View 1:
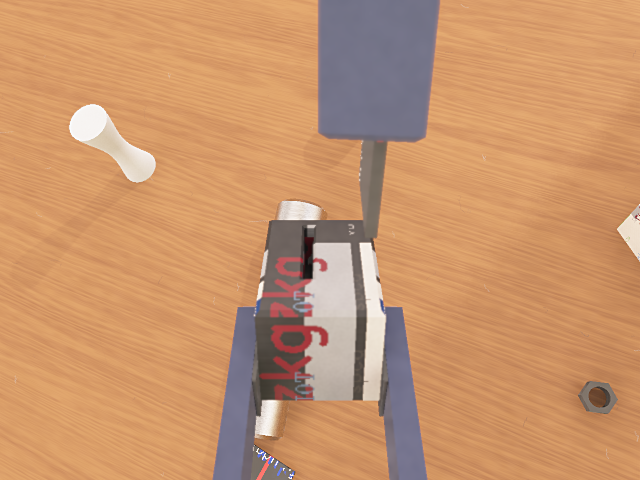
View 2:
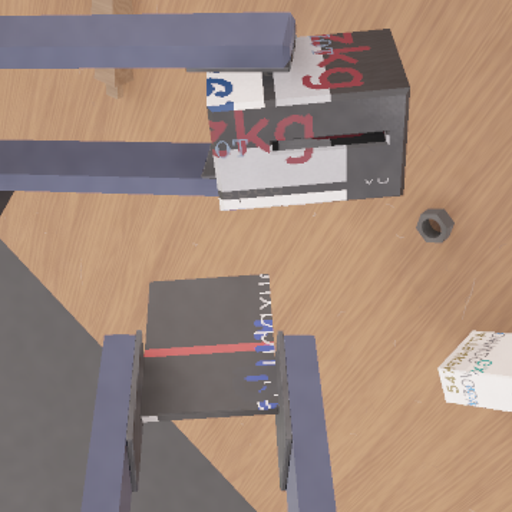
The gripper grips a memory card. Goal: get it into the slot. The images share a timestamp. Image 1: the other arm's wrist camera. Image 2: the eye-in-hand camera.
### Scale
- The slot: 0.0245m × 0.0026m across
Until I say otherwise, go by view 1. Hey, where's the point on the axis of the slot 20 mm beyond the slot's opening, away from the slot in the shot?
x=307, y=178

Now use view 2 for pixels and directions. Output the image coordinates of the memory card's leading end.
x=209, y=280

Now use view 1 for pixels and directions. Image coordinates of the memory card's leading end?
x=367, y=205

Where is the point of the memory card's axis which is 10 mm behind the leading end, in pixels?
x=371, y=156

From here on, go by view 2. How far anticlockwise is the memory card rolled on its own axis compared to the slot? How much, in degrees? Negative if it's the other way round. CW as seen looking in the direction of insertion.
-1

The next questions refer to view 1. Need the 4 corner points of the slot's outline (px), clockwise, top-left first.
x=304, y=226, x=313, y=226, x=313, y=278, x=301, y=278

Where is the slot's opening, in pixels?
x=308, y=250

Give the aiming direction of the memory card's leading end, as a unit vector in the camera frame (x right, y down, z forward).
[-0.04, 0.85, 0.52]

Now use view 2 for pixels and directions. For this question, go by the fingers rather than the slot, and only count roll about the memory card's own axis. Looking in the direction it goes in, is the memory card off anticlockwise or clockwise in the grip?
anticlockwise

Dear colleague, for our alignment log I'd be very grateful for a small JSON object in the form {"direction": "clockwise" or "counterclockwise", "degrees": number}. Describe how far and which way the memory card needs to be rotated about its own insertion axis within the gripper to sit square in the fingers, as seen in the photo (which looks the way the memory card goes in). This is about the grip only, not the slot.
{"direction": "clockwise", "degrees": 6}

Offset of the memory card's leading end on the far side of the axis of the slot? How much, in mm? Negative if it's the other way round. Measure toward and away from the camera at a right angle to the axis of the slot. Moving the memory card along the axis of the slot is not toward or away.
12

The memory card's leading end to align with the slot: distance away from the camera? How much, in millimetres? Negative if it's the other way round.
-12

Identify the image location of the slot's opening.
x=329, y=142

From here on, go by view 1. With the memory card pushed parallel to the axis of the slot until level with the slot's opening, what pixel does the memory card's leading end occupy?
x=361, y=318

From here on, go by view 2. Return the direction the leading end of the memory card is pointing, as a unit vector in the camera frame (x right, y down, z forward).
[-0.02, -0.70, 0.71]

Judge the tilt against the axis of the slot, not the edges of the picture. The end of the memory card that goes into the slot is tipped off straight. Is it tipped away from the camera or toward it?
toward

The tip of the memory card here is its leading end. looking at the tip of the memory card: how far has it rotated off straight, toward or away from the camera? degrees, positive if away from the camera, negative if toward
-2°

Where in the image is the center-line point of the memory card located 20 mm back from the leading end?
x=209, y=360

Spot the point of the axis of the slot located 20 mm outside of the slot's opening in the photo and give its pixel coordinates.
x=340, y=201

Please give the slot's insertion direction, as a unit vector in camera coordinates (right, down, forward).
[-0.02, -0.67, 0.74]

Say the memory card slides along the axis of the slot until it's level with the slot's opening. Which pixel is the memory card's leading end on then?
x=210, y=196

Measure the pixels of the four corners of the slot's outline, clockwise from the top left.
x=272, y=142, x=387, y=132, x=386, y=142, x=272, y=152

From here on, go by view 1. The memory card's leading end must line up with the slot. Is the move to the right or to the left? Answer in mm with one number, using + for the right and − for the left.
-13

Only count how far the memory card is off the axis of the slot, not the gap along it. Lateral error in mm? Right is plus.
13 mm
